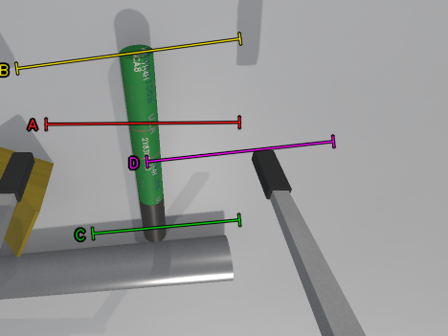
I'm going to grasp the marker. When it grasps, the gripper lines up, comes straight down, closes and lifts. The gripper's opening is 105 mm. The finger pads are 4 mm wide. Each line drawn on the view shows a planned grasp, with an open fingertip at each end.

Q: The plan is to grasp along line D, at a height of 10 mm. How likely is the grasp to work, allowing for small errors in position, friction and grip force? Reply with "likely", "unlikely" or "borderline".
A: unlikely
